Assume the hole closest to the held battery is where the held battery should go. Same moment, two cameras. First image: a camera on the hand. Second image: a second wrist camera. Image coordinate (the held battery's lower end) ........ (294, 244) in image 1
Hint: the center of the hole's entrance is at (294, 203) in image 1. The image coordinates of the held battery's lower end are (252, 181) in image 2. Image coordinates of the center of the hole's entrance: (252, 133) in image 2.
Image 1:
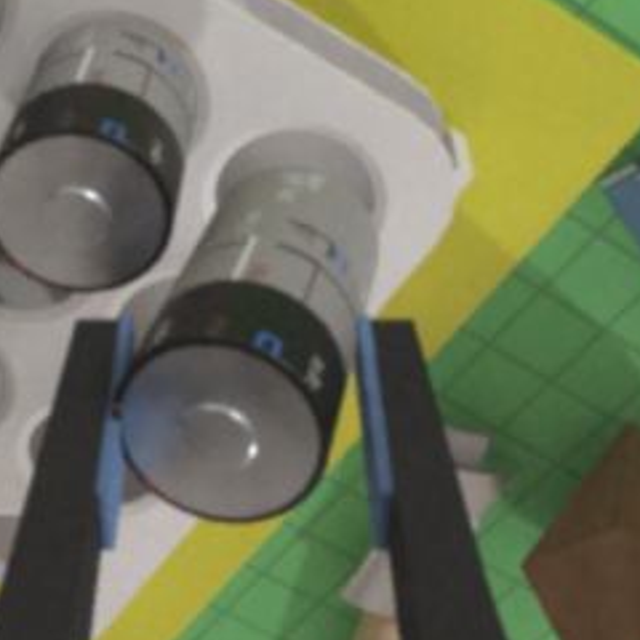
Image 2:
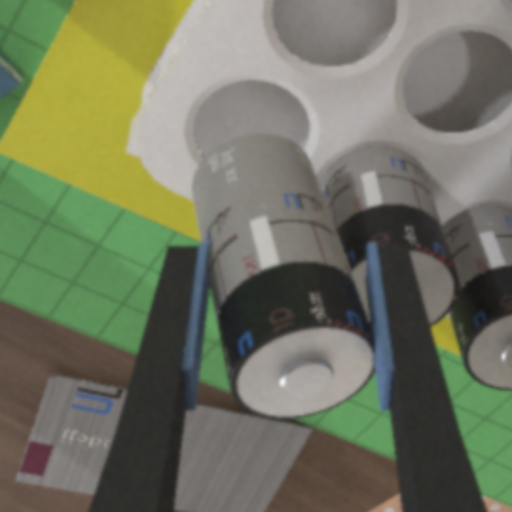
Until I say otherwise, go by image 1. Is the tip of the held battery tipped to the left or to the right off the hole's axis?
Right

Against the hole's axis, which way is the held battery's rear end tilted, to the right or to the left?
Left

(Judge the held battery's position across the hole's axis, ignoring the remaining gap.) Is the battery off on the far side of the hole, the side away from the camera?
No

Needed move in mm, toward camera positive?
-2.1 mm

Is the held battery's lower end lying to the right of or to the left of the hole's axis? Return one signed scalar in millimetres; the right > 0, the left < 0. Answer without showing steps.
0.2

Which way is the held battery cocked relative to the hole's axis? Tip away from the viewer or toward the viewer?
Away
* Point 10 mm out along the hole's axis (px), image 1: (293, 236)
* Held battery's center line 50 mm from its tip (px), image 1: (218, 434)
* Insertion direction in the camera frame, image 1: [0.05, -0.49, 0.87]
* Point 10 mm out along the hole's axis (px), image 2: (252, 157)
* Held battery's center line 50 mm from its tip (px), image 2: (306, 374)
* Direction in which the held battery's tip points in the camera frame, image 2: [-0.21, -0.62, 0.76]
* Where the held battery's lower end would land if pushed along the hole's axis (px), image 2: (251, 141)
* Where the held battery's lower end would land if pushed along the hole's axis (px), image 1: (295, 192)

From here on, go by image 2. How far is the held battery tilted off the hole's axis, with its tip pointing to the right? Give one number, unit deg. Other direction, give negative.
-9

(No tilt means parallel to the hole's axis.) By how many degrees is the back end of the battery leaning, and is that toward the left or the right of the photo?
9°, toward the right.
